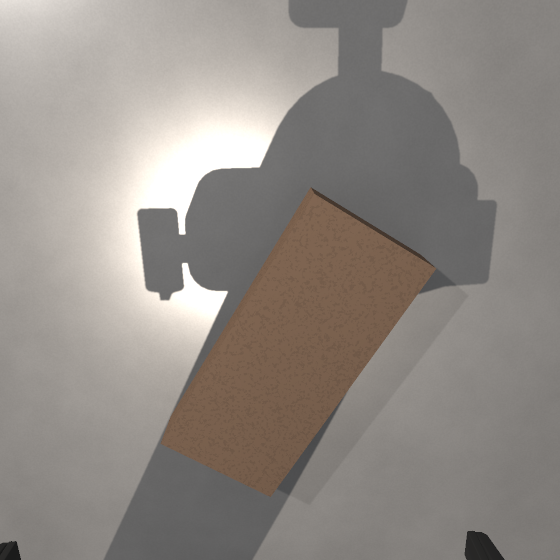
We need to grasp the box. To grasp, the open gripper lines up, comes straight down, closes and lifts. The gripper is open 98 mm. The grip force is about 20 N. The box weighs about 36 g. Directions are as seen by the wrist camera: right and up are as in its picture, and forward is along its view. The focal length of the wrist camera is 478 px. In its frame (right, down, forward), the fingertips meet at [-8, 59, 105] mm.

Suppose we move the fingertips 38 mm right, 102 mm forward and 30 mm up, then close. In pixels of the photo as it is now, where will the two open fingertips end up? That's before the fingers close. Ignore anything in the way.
[234, 349] and [461, 344]

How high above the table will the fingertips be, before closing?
8 mm

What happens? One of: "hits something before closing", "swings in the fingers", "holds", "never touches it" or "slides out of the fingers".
hits something before closing

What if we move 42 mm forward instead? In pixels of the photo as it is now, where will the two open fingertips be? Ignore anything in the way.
[94, 474] and [412, 467]
